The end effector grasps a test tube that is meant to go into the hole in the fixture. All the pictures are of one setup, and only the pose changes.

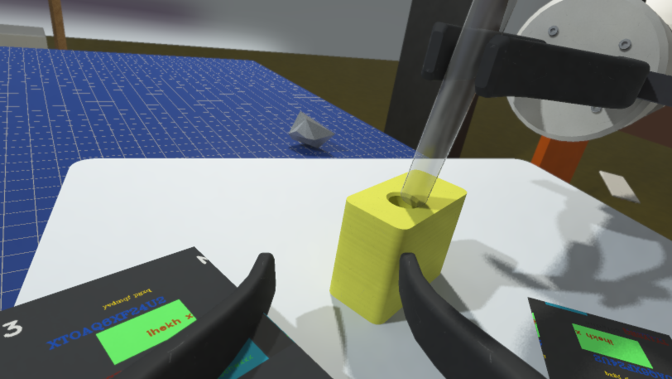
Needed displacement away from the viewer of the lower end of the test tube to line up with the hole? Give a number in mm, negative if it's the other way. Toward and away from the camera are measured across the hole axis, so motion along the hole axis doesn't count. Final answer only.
-1.1
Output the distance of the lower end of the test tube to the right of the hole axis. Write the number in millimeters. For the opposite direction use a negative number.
3.6
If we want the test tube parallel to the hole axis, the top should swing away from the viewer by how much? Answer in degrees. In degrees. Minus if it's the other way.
16.8
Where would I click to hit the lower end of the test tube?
(413, 197)
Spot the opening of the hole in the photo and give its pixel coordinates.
(403, 199)
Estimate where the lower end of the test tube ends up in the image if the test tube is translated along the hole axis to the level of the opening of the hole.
(412, 201)

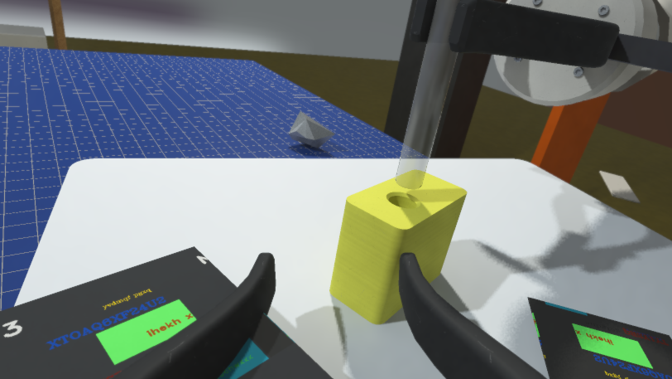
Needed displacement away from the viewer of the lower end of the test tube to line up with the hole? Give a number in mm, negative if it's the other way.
-3.7
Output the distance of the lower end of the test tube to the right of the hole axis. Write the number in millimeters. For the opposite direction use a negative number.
0.2
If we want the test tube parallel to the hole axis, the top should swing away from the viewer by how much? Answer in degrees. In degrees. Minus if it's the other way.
0.2
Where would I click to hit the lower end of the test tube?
(408, 183)
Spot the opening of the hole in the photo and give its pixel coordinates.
(403, 199)
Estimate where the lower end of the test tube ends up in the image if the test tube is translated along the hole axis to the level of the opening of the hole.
(404, 196)

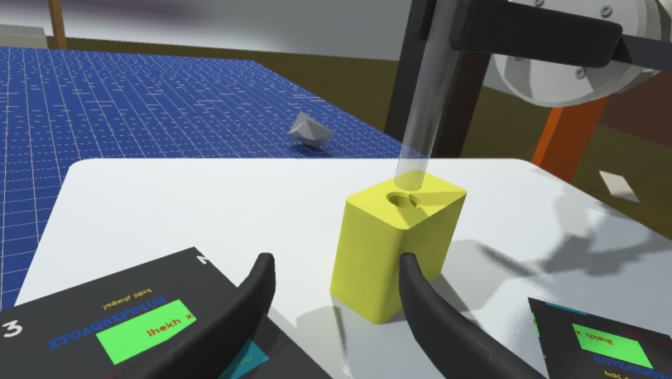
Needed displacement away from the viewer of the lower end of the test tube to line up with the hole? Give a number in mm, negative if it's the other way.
0.0
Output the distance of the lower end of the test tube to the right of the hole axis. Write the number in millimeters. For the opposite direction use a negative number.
0.0
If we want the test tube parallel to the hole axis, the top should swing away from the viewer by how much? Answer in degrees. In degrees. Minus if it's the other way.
0.0
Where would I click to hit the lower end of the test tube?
(407, 185)
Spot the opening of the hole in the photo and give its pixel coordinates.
(403, 199)
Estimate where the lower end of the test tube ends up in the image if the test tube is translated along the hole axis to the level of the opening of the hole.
(403, 199)

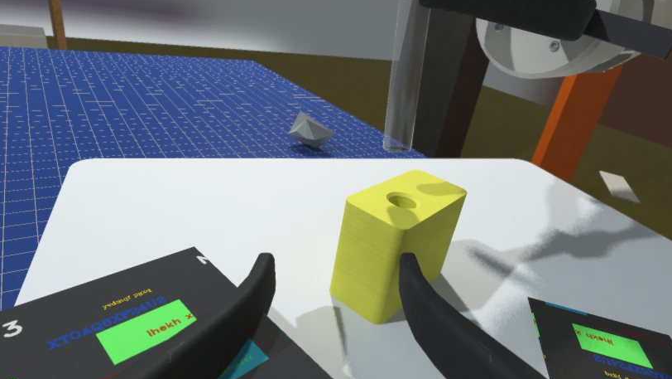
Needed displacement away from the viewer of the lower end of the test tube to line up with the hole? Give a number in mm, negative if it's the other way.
-4.3
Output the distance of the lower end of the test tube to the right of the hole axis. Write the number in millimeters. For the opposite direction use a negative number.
-7.4
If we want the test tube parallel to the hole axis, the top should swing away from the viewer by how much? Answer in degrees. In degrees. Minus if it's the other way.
-3.9
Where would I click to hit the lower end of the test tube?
(396, 149)
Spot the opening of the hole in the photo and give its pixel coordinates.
(403, 199)
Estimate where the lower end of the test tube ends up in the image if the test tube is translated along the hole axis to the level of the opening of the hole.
(386, 191)

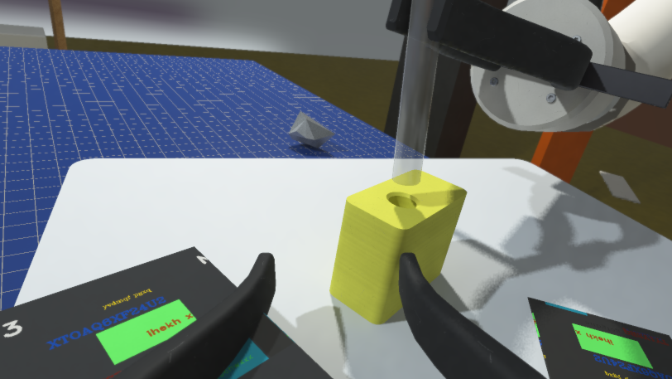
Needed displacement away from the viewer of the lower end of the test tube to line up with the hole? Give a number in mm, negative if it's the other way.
1.6
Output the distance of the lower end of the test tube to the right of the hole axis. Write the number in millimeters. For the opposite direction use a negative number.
-0.9
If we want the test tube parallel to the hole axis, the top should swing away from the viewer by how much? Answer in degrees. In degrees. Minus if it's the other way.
-3.4
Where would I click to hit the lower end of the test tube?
(405, 181)
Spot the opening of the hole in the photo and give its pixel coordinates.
(403, 199)
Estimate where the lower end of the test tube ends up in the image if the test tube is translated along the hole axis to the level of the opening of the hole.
(400, 201)

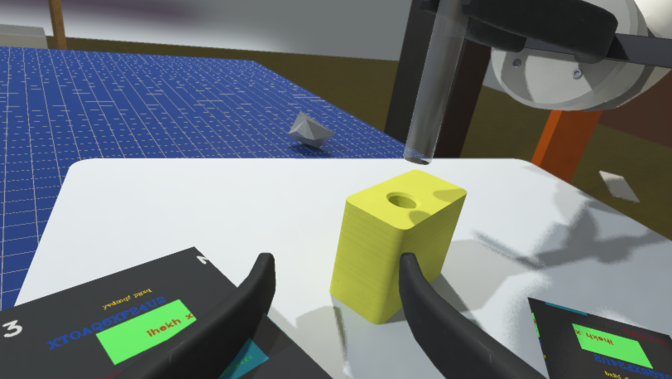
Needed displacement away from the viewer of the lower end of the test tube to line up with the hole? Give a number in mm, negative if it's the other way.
-2.7
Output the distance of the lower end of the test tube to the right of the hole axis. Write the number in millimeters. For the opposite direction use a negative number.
1.2
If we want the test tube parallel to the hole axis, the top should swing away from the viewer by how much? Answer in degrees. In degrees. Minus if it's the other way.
-7.0
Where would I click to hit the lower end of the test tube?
(416, 160)
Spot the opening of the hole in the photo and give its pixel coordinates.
(403, 199)
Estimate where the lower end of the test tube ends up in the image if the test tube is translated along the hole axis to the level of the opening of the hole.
(407, 198)

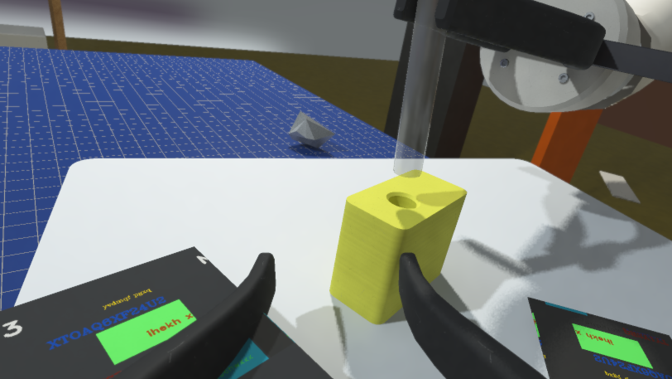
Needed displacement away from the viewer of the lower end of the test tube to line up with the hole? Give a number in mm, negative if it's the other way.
2.0
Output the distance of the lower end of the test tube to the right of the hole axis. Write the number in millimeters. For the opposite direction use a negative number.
-1.3
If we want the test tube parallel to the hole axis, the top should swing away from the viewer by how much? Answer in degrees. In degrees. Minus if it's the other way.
-3.0
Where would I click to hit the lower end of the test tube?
(406, 173)
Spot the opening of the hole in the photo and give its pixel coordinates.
(403, 199)
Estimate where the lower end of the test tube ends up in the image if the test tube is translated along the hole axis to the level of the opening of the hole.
(399, 201)

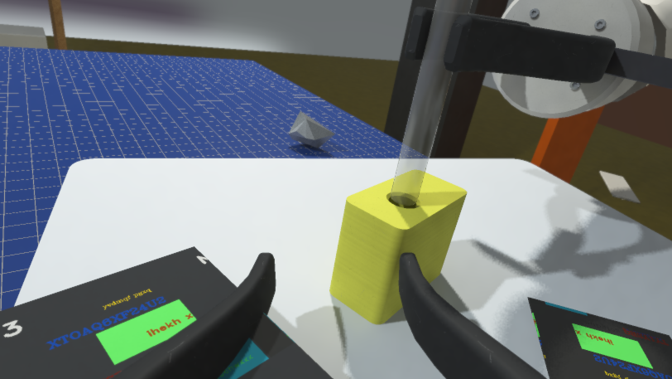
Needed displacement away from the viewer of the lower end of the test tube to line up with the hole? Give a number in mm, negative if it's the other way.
-0.1
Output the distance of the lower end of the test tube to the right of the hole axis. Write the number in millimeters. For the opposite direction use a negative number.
-0.1
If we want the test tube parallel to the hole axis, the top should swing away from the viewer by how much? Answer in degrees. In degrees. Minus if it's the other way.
0.0
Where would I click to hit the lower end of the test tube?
(403, 199)
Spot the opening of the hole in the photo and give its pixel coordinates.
(403, 199)
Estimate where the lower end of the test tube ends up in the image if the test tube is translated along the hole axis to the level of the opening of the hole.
(403, 199)
